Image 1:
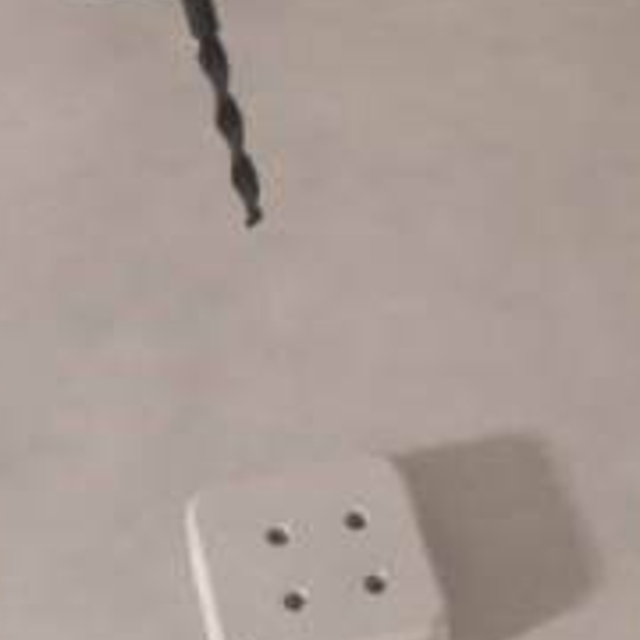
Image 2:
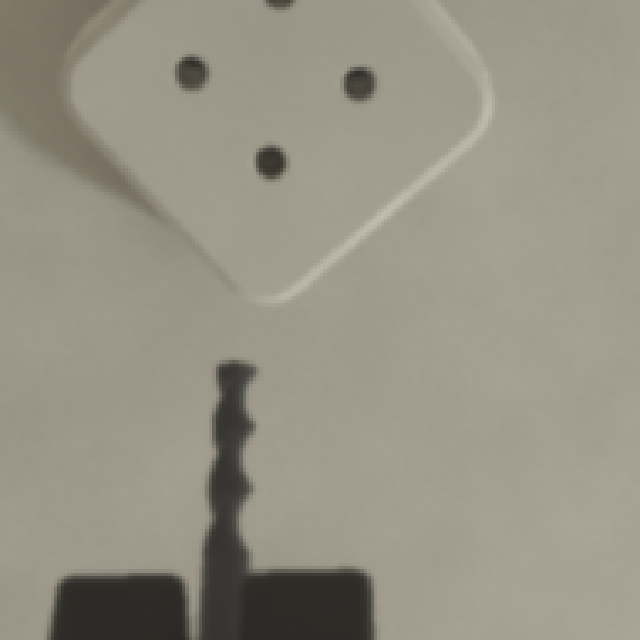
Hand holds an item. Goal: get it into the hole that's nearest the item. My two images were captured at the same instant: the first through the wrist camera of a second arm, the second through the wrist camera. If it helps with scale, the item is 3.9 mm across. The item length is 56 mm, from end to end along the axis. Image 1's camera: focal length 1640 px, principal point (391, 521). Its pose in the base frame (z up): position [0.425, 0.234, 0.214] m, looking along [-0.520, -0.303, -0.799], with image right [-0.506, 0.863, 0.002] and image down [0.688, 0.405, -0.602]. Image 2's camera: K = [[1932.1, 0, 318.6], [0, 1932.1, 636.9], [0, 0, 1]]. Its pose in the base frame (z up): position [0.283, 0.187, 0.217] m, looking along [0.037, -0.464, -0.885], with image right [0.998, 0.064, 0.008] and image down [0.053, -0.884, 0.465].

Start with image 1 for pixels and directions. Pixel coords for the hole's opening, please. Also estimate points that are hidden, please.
(277, 535)

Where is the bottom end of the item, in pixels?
(254, 219)

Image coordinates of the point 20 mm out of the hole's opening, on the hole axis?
(271, 465)

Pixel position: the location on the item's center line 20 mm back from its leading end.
(224, 104)

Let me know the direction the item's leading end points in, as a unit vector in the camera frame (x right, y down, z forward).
[0.15, 0.65, 0.74]

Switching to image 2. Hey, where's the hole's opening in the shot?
(270, 162)

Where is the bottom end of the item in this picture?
(237, 369)

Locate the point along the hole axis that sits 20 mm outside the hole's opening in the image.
(267, 205)

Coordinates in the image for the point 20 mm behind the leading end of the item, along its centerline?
(230, 488)

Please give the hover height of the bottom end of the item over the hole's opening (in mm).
74.5 mm

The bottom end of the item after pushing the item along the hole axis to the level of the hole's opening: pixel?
(254, 166)

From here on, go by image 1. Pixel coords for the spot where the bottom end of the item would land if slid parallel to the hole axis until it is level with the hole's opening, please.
(281, 526)

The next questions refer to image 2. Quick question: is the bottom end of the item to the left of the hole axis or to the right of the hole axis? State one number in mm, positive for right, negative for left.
-2.0

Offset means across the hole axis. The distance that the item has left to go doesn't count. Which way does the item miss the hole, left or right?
left

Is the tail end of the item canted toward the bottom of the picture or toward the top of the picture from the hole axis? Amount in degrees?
Down, 9.5°

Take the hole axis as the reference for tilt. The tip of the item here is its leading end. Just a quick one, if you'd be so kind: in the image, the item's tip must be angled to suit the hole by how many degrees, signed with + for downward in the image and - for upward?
+9.5°

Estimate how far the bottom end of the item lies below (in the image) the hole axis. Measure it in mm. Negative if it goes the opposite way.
0.4

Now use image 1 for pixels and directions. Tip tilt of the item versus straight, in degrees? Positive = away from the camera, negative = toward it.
-5.3°

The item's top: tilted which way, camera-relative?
Away from the camera.
